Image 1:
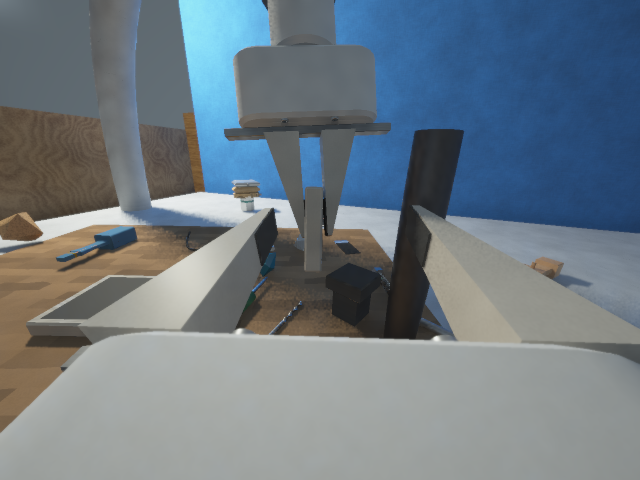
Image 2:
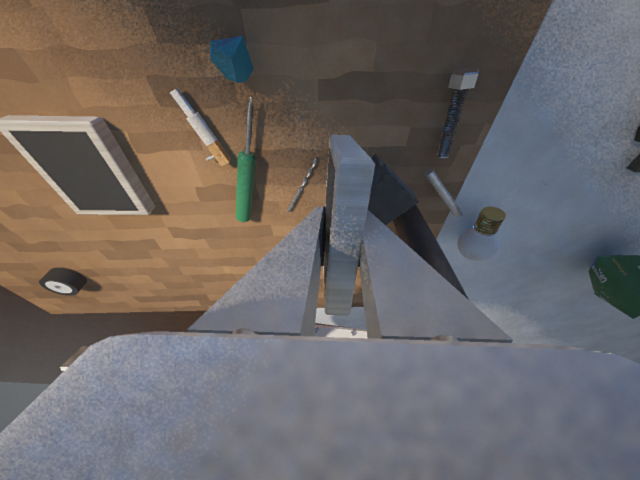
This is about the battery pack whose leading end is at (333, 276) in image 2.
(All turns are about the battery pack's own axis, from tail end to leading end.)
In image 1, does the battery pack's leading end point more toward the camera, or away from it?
Toward

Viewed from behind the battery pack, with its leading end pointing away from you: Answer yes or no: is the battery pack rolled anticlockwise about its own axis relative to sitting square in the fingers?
Yes

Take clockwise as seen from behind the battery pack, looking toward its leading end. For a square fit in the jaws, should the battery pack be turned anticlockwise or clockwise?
Clockwise

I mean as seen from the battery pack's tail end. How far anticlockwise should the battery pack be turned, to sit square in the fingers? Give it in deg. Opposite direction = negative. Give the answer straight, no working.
-5
